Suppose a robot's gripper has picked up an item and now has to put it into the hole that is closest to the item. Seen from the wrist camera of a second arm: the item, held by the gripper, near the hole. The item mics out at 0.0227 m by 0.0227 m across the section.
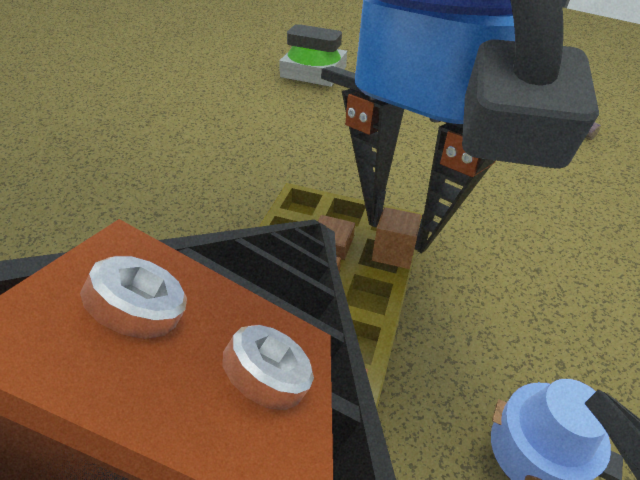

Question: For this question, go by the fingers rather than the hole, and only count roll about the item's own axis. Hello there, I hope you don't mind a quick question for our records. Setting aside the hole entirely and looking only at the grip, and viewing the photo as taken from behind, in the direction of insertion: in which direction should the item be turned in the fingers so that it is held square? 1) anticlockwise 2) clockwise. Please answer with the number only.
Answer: 2
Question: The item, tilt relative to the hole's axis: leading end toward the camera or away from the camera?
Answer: Toward
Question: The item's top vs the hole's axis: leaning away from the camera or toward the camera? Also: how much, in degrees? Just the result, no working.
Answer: Away, 7°
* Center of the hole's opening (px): [381, 255]
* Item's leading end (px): [393, 254]
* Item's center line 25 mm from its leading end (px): [399, 220]
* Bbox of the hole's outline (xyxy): [358, 238, 403, 273]
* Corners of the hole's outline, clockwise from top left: [367, 238], [403, 247], [396, 273], [358, 263]
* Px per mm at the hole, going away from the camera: 1.2
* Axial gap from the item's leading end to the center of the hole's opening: 2.7 mm
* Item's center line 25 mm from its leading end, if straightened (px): [399, 224]
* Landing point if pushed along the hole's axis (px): [392, 257]
